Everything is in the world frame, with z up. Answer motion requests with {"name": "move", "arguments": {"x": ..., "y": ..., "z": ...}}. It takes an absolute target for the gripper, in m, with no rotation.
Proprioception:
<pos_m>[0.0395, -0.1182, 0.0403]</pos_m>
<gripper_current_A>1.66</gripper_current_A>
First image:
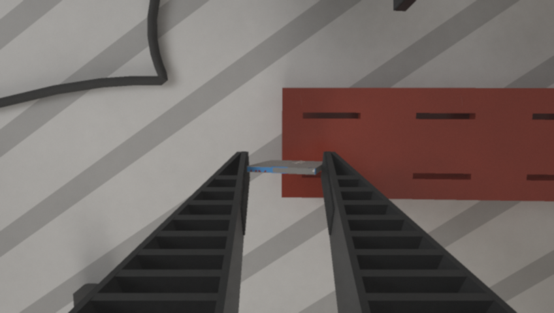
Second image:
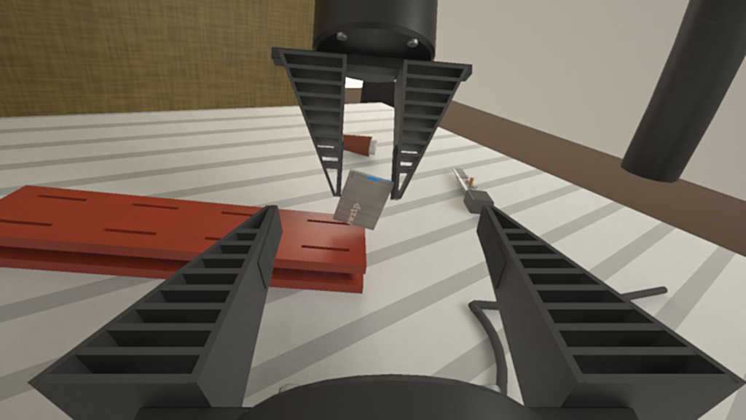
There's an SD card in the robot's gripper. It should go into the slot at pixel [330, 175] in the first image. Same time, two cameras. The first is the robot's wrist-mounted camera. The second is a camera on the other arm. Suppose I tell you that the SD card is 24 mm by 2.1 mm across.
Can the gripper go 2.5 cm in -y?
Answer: {"name": "move", "arguments": {"x": 0.0395, "y": -0.1432, "z": 0.0403}}
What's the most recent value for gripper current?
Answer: 1.66 A
